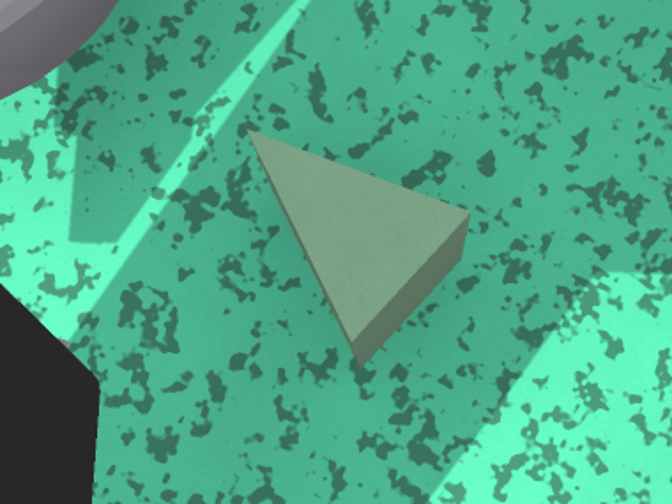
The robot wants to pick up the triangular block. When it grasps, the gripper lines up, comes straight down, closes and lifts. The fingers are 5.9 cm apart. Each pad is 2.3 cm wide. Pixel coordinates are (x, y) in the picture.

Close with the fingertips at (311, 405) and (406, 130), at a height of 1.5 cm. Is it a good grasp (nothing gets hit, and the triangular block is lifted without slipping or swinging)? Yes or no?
Yes
